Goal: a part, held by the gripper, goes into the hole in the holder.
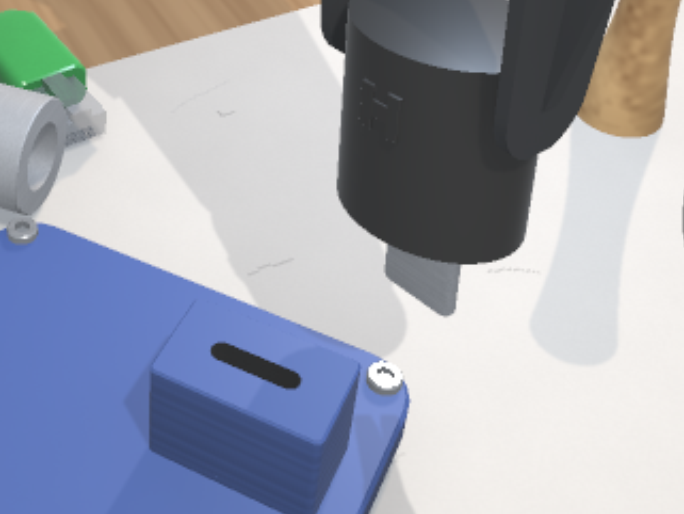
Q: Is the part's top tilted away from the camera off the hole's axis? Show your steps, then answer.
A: If it were straight, the part would be seen about 45° from end-on
It's seen about 50° from end-on
Its top leans 50 - 45 = 5° away from the camera, so its tip points towards the camera
=> Yes
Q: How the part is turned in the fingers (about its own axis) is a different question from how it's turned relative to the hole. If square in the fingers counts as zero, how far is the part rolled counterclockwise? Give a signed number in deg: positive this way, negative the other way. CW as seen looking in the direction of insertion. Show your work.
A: Across its tip, its midline runs from (389, 271) to (450, 314)
Square in the fingers, that would run from (389, 271) to (450, 314)
So it's rolled about 0°
=> 0
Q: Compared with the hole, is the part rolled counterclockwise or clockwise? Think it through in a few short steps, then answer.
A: Across its tip, its midline runs from (389, 271) to (450, 314)
Matched to the hole, that would run from (379, 280) to (459, 305)
So it's rolled about 26° clockwise
=> Clockwise
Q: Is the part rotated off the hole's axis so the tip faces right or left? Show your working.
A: Tip at (418, 292)
30 mm back along its center line: (435, 134)
If it were straight, that would be at (447, 149)
The difference has a component of 11.9 px left
At about 7.11 px/mm, that's 11.9 / 7.11 = 1.7 mm
Its top leans asin(1.7 / 30) = 3° that way, so its tip points right
=> Right
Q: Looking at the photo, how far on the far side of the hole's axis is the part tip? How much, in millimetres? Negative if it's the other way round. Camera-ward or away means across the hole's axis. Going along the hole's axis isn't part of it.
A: 18.9
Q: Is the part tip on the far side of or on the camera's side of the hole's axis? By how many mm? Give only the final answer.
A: Far side, 18.9 mm
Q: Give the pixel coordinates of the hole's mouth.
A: (255, 365)
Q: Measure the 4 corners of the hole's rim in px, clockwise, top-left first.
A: (217, 339), (304, 375), (295, 393), (206, 355)
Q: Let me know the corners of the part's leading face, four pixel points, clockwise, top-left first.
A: (383, 275), (394, 268), (456, 311), (444, 318)
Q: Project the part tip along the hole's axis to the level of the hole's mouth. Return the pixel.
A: (416, 303)
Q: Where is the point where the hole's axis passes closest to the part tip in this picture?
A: (256, 354)
